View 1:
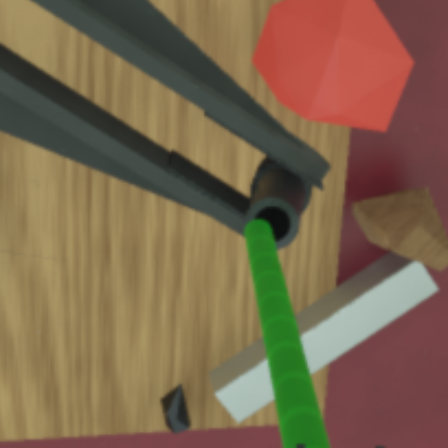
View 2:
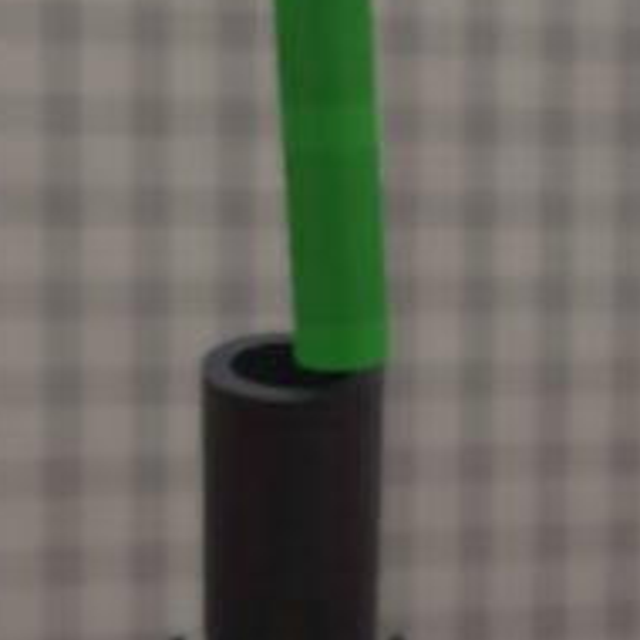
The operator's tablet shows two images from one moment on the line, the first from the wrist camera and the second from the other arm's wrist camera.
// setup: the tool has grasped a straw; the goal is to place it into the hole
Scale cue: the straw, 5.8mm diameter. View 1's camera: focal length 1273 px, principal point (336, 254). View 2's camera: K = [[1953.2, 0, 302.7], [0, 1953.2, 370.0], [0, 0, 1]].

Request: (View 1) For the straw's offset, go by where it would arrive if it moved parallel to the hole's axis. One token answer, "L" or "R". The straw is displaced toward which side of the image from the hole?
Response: L
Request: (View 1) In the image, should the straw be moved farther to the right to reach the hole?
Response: Yes
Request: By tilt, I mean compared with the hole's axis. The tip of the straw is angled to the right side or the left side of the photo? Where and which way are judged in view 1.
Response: It is angled to the left side.
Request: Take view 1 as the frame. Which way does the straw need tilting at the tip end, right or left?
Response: Right
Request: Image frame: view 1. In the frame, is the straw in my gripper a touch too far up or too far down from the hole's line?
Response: down
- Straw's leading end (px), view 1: (257, 232)
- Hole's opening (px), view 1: (272, 224)
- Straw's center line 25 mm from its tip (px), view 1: (265, 264)
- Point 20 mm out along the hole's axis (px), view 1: (265, 248)
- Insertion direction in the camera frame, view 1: [0.01, -0.26, 0.97]
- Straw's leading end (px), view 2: (342, 357)
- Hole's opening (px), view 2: (293, 364)
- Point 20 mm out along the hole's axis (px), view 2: (296, 43)
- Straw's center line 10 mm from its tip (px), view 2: (333, 194)
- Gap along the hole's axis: 1.1 mm
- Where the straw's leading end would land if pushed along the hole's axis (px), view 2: (342, 374)
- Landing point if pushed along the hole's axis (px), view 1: (258, 231)
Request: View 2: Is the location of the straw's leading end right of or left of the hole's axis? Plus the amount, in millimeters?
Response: 3.0 mm right
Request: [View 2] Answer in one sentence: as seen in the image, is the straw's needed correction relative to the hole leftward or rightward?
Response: Its needed correction is leftward.
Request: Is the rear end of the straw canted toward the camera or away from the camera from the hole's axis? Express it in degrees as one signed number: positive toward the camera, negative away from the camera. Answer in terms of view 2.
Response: -6
